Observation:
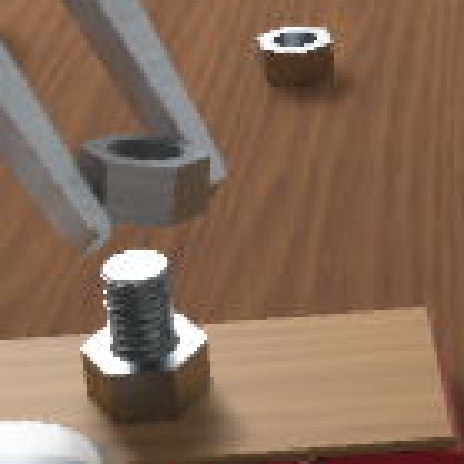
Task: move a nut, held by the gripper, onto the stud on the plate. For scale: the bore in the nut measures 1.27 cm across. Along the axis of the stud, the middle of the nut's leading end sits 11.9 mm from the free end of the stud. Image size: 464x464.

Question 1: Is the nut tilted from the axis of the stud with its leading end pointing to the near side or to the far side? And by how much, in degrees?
8° to the near side
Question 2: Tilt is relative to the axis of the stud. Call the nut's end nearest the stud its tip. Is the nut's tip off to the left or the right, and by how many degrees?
The left, 11°
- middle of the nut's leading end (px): [140, 208]
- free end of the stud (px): [134, 265]
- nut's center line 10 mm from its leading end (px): [144, 150]
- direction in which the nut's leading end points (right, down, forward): [-0.10, 0.98, 0.19]
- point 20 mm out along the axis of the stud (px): [122, 159]
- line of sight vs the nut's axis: 73°
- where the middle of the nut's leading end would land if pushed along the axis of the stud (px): [147, 270]
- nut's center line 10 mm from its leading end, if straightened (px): [134, 154]
